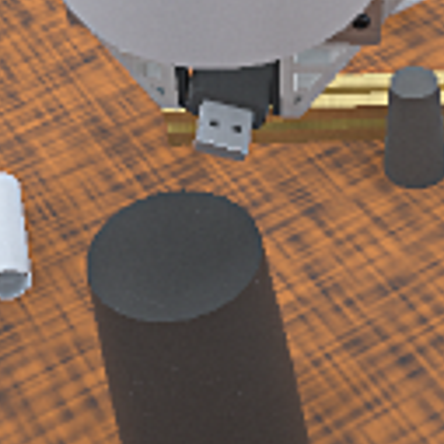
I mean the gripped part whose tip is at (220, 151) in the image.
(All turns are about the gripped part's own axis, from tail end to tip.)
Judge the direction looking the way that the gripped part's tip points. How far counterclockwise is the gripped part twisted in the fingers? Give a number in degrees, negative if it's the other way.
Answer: 16
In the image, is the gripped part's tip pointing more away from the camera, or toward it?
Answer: Toward
